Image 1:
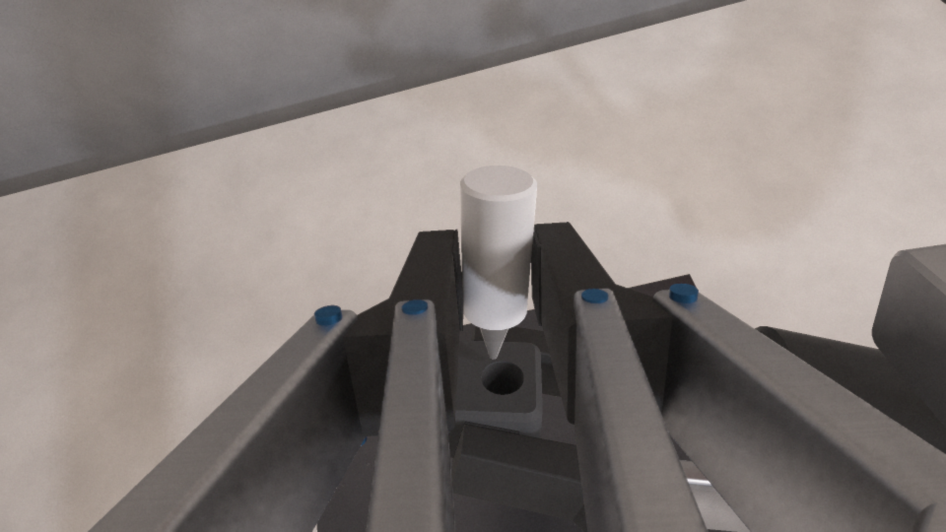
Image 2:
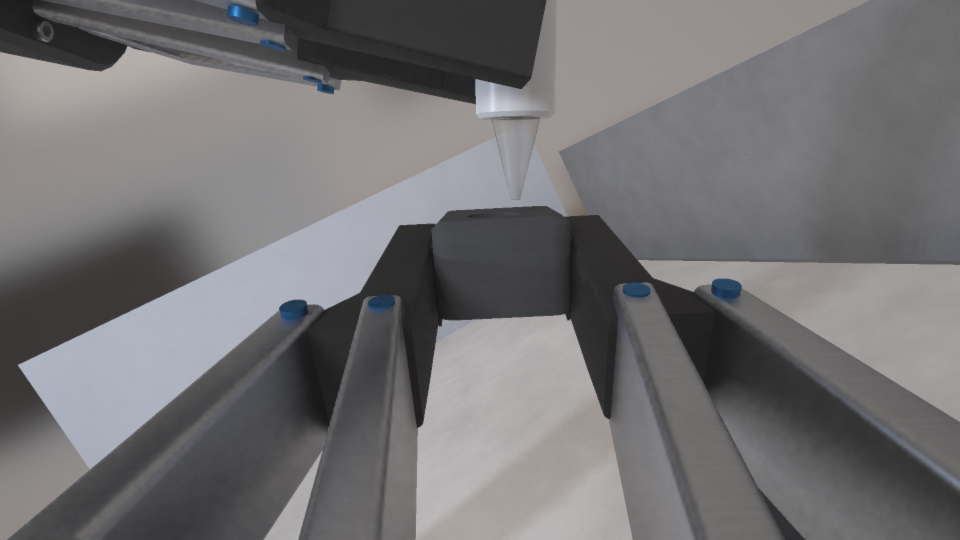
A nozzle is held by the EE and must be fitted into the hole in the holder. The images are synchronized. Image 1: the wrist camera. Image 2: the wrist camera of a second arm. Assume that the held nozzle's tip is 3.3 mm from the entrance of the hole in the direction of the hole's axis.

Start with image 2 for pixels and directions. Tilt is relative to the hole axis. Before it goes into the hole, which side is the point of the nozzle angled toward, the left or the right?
It's angled toward the left.
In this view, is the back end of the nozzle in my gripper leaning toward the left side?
No
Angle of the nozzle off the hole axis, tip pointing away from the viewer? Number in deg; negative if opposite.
2
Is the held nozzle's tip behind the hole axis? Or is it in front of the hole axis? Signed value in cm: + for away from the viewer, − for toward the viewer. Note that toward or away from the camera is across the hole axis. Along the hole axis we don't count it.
0.33
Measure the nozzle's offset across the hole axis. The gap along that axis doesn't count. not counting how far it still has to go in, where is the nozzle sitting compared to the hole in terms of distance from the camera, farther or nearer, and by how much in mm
farther, 3.3 mm
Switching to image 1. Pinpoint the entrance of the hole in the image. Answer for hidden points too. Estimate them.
(502, 377)
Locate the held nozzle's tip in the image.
(493, 356)
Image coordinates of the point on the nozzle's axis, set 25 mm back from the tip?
(495, 294)
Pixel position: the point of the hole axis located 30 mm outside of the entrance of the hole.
(501, 304)
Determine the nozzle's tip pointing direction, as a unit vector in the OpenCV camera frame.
[0.00, 0.81, 0.59]
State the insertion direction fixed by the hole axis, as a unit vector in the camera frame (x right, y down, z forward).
[0.04, 0.79, 0.61]
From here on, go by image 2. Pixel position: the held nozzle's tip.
(515, 199)
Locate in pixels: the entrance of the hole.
(494, 214)
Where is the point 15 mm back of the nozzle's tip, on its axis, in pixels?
(515, 135)
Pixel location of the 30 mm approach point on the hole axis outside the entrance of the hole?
(488, 82)
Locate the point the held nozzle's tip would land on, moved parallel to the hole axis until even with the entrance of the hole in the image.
(516, 212)
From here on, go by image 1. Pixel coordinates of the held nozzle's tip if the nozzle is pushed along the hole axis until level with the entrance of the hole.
(493, 363)
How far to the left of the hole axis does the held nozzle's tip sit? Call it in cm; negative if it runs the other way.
0.28
